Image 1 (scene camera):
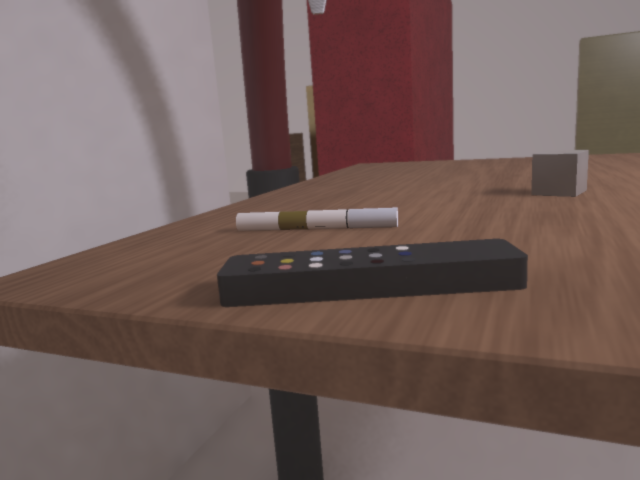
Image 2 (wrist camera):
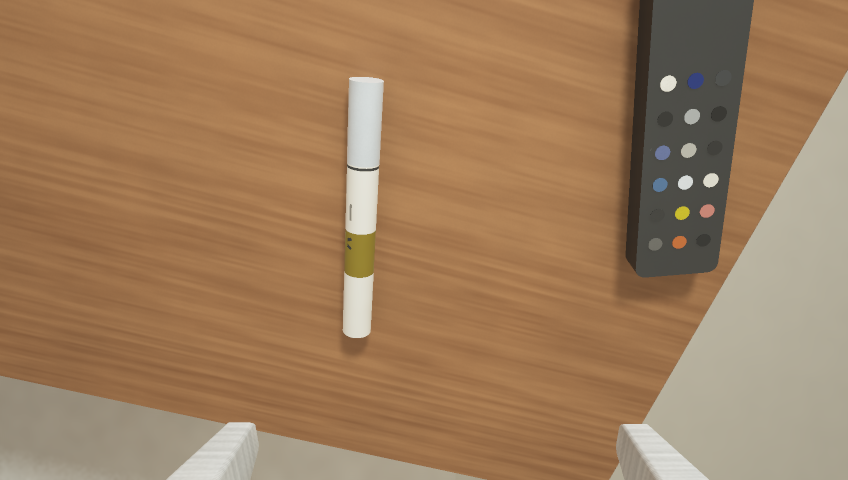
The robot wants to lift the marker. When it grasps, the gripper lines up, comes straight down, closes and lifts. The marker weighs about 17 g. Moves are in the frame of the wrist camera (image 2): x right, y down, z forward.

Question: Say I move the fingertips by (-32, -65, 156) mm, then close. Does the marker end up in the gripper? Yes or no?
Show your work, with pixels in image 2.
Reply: Open fingertips: (288, 203) and (449, 203)
Their height above the table: 5 mm
Way in: clear.
The fingers overlap it by 11 mm from their tips.
Width at the pads: 16 mm
Once gripped, the pads press on it about 5° from head-on.
Weight: about 17 g
Center of mass: (361, 217), 7 mm horizontally from the middle of where it's gripped
The pads can hold that.
Answer: Yes
